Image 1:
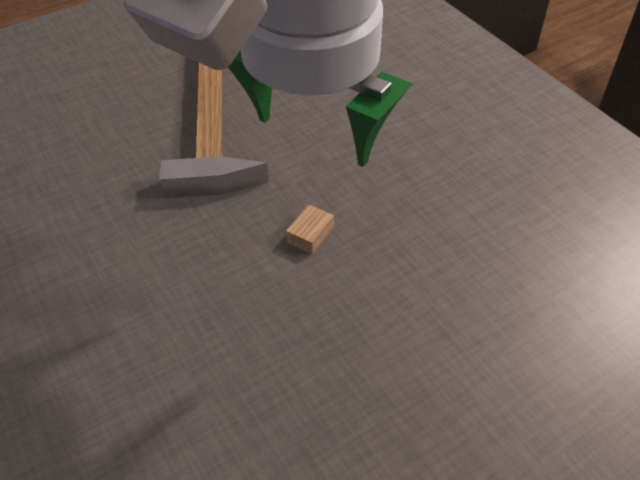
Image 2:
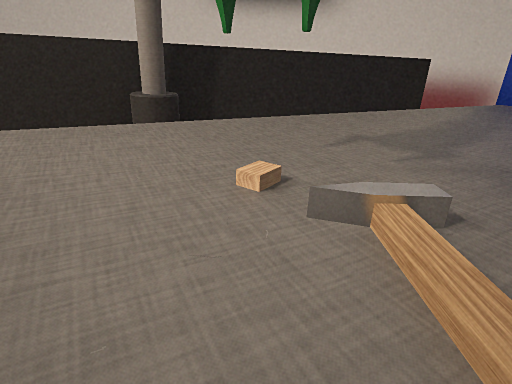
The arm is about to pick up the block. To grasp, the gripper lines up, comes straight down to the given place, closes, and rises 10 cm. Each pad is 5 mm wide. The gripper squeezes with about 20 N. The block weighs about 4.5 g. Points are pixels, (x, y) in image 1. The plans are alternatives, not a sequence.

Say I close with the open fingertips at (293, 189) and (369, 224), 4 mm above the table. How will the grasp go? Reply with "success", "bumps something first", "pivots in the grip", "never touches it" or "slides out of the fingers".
never touches it

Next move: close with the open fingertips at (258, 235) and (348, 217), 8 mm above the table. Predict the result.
It's held firmly, and lifts cleanly.

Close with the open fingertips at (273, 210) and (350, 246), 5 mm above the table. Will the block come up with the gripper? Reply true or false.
true

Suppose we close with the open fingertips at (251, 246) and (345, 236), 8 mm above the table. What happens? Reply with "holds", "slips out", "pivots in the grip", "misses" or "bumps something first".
slips out

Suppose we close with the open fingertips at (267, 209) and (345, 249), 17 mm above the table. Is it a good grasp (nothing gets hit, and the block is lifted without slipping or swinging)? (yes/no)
no

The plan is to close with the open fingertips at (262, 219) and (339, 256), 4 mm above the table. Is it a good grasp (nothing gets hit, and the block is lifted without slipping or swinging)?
Yes.

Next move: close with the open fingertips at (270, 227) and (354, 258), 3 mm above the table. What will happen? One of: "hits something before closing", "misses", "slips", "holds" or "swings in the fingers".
holds

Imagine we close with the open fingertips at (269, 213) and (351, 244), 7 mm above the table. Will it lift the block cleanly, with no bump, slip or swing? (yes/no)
yes

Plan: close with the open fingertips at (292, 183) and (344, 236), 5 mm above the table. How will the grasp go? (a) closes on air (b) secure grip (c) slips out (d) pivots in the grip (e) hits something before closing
c

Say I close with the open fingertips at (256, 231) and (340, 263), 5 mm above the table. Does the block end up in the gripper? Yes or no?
No

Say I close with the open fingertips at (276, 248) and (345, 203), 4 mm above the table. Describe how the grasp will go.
It's held firmly, and lifts cleanly.
